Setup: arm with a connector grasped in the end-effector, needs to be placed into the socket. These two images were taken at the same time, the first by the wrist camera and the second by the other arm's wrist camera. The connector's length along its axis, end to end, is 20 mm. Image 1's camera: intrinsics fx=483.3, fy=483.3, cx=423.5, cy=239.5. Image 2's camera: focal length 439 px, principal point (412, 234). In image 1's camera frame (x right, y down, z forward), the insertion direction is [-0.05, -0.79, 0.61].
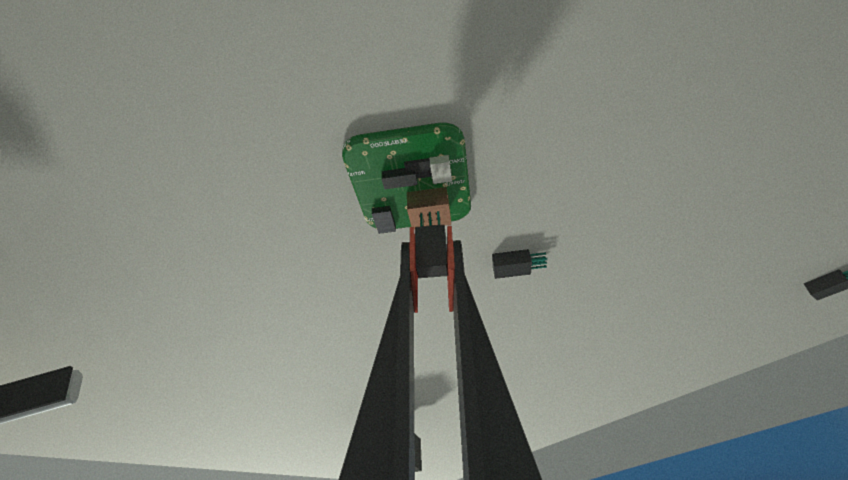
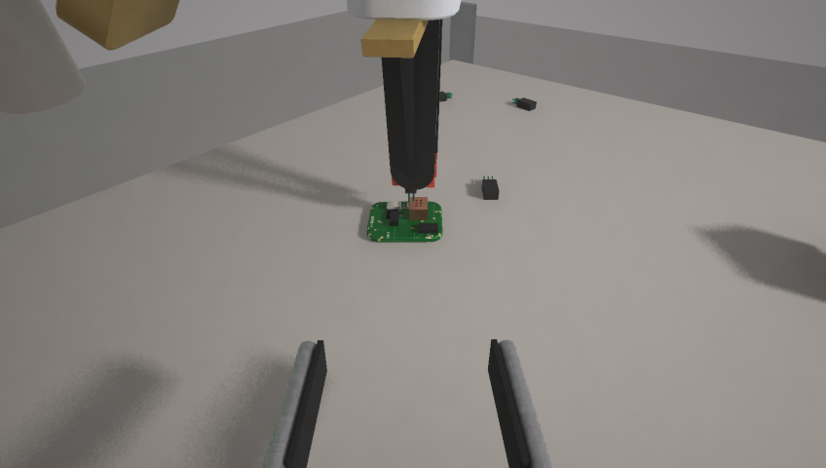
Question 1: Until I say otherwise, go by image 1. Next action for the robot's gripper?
Swing the connector's rear end 2° right, pivoting on its tip. Shift the connector 4.0 mm away from the camera. Then slide it straight in.
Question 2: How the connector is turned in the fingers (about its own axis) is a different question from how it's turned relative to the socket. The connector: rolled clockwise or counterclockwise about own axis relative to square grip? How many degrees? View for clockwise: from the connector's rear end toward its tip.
5° counterclockwise
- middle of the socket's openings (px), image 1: (429, 217)
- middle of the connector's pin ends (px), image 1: (430, 215)
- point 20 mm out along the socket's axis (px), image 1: (434, 270)
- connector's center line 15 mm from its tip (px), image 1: (431, 255)
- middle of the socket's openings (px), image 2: (418, 203)
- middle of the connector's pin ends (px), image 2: (411, 198)
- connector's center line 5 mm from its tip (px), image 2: (411, 191)
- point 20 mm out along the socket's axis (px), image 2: (418, 171)
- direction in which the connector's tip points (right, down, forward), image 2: [0.02, 0.77, 0.63]
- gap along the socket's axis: 2.5 mm
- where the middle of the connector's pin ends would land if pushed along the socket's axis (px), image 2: (411, 202)
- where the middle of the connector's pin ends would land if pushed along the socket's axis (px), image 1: (429, 208)
